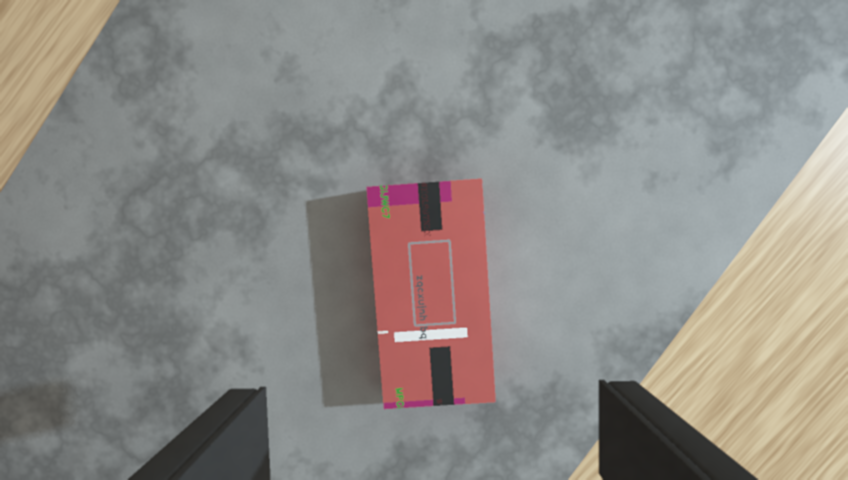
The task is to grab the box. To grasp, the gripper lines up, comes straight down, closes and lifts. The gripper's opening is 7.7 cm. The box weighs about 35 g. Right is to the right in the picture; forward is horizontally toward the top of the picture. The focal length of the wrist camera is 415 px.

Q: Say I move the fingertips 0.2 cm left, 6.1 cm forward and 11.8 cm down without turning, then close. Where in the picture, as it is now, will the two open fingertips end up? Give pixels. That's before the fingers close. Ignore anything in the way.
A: (350, 194) and (501, 191)

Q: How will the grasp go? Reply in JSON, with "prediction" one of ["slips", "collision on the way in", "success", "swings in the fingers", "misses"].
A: {"prediction": "success"}

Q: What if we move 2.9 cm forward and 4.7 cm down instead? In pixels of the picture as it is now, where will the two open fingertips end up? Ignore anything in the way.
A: (319, 278) and (543, 273)

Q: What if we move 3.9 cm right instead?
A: (436, 434) and (767, 428)

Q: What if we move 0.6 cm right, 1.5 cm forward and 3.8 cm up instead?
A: (204, 468) and (751, 459)
